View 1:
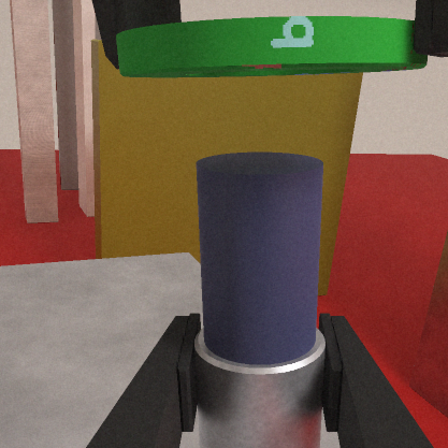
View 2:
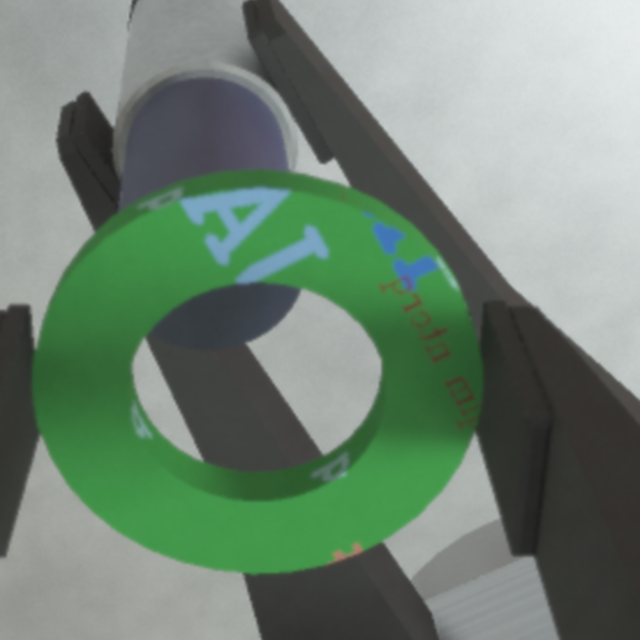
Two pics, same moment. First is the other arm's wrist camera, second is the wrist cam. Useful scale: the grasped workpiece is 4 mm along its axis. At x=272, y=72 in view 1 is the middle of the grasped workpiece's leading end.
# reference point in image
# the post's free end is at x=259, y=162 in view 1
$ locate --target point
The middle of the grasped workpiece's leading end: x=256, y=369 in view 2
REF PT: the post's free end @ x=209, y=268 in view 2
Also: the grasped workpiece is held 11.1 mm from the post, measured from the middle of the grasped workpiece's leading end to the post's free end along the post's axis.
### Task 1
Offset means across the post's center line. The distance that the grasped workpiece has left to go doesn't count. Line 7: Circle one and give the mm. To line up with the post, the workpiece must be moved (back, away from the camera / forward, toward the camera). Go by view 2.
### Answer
Forward, toward the camera, 3.6 mm
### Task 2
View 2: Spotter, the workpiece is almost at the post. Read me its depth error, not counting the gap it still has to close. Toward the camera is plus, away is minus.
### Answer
-3.6 mm
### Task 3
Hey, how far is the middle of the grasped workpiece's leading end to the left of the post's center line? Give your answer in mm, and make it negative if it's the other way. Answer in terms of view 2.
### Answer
-3.4
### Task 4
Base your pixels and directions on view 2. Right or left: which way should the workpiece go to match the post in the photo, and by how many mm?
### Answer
Left, 3.4 mm
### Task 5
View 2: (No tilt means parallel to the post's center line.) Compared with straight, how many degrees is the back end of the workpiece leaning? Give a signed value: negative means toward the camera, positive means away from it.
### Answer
-2°
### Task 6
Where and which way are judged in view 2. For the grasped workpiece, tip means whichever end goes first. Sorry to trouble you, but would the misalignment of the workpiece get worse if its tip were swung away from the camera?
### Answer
Yes
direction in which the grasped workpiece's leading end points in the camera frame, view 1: [0.03, 0.94, 0.35]
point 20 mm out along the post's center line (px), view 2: x=213, y=399
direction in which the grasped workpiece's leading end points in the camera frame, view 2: [0.01, -0.44, 0.90]
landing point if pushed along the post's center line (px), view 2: x=250, y=301
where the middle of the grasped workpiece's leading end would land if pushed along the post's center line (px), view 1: x=271, y=168
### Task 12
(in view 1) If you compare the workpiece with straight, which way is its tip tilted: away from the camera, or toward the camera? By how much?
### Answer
Toward the camera, 3 degrees
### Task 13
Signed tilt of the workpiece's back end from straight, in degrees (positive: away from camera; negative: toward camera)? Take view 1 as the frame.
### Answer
+3°
